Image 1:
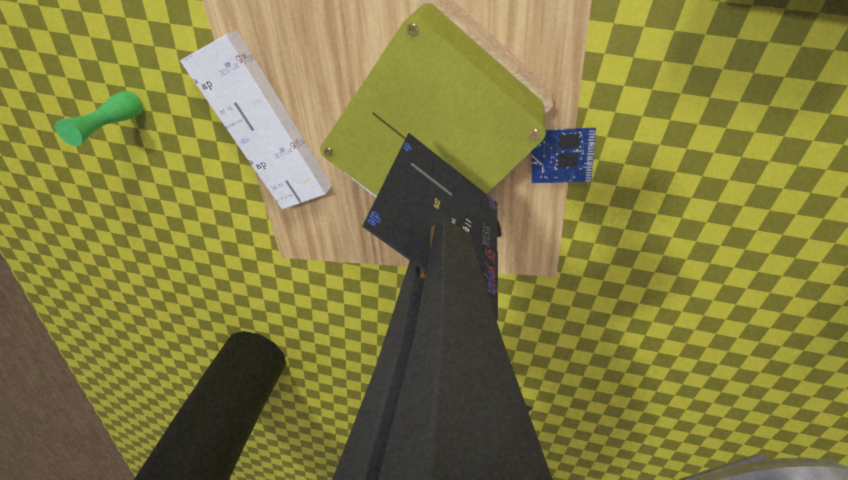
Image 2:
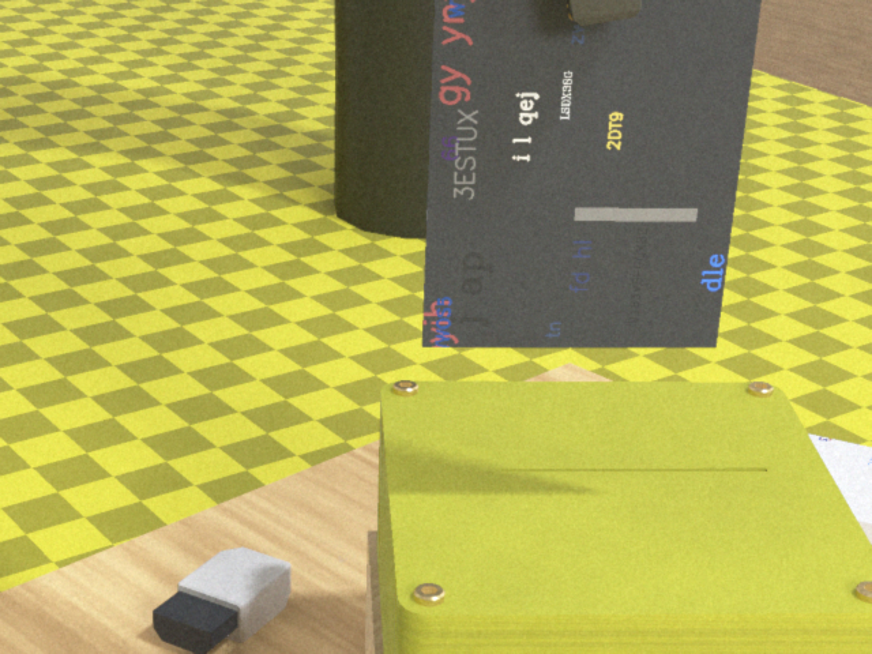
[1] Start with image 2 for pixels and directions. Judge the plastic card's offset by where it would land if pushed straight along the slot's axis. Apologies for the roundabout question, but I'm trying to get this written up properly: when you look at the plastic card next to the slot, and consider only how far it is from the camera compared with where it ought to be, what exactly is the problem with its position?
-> It's too close to the camera
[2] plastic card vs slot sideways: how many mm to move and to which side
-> 14.2 mm, right
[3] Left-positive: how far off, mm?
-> 14.2 mm
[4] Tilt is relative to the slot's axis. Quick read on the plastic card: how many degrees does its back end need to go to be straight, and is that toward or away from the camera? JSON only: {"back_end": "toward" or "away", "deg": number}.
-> {"back_end": "away", "deg": 5}
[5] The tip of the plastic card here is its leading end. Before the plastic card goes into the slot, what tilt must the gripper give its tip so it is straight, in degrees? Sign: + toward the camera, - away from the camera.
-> +5°
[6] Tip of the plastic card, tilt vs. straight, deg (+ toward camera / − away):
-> -5°
